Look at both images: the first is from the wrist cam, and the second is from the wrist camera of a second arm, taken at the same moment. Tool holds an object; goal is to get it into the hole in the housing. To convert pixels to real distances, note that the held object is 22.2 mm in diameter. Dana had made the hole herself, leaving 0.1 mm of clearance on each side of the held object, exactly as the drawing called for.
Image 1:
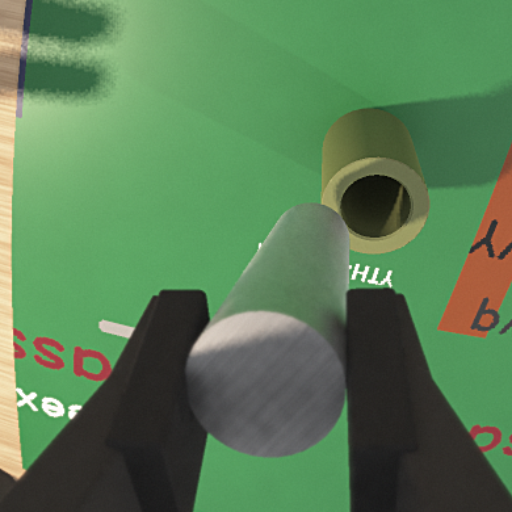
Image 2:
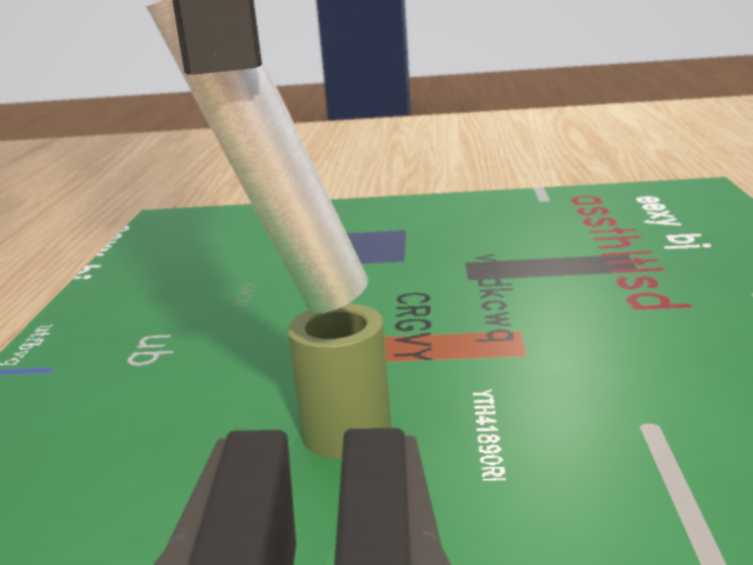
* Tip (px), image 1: (310, 240)
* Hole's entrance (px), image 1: (375, 208)
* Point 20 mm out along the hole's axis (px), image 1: (380, 240)
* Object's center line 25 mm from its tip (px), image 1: (304, 260)
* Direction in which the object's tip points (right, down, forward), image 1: [0.04, -0.09, 1.00]
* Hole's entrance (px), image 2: (335, 323)
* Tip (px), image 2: (336, 291)
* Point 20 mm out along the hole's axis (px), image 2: (329, 272)
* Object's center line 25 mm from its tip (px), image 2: (304, 227)
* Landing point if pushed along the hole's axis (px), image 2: (342, 348)
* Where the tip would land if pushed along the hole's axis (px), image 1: (312, 206)
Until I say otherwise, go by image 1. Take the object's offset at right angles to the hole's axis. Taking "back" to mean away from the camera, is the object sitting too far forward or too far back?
too far forward
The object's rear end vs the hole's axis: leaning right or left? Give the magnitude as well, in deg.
1.1° left
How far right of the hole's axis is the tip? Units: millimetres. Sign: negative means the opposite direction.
-20
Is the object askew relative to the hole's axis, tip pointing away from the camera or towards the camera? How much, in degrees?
19.0° away
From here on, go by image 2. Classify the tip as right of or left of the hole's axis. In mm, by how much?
2 mm right
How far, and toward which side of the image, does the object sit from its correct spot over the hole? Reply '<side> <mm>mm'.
right 2mm
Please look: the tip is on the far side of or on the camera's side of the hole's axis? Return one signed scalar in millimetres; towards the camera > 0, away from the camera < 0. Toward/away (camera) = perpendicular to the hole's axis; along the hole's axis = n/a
20
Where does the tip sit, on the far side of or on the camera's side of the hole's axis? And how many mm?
20 mm to the camera's side
